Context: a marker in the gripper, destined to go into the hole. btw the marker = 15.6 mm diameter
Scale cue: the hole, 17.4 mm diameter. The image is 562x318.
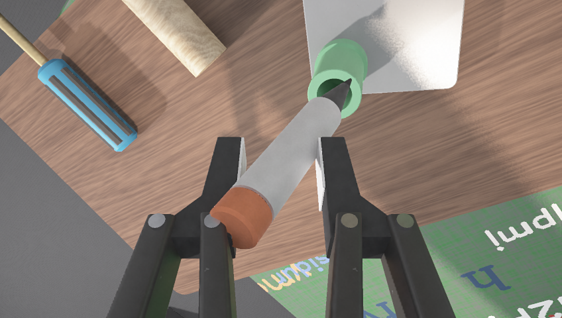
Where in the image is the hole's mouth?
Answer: (334, 95)

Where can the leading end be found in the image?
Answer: (350, 79)

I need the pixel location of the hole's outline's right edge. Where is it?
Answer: (351, 98)

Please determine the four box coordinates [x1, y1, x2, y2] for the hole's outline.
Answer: [316, 78, 352, 111]

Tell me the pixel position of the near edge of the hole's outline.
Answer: (337, 78)

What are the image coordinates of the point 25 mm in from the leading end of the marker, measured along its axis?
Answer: (331, 103)

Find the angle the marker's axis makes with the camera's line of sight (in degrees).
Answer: 29

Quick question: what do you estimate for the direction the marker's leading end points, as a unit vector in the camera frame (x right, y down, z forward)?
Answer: [0.45, -0.55, 0.70]

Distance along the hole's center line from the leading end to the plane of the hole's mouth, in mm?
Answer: 2 mm

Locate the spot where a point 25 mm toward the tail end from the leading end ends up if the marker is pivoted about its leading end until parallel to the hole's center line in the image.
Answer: (347, 100)

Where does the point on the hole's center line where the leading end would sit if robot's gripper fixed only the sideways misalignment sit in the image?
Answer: (333, 96)

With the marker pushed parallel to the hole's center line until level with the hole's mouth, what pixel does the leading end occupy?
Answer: (350, 78)

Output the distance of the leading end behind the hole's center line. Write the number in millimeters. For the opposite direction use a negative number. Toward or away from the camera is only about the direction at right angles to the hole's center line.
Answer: -10

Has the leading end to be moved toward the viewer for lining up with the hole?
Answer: no

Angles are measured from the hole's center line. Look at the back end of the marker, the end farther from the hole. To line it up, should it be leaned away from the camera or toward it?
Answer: Toward it

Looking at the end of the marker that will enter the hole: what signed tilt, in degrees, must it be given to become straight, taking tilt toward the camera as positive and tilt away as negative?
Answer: -7°

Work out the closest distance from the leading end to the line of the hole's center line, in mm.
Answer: 12
